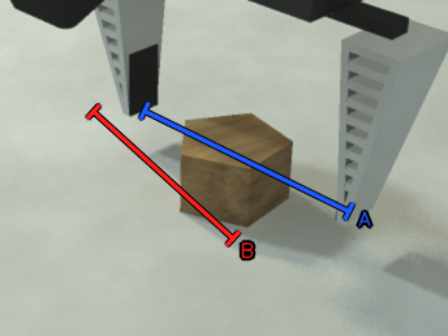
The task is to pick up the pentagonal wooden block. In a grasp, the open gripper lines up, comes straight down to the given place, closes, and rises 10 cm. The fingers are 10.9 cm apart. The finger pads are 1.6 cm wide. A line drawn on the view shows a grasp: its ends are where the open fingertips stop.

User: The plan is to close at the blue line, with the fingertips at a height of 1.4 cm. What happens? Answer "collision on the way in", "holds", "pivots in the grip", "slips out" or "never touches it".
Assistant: holds
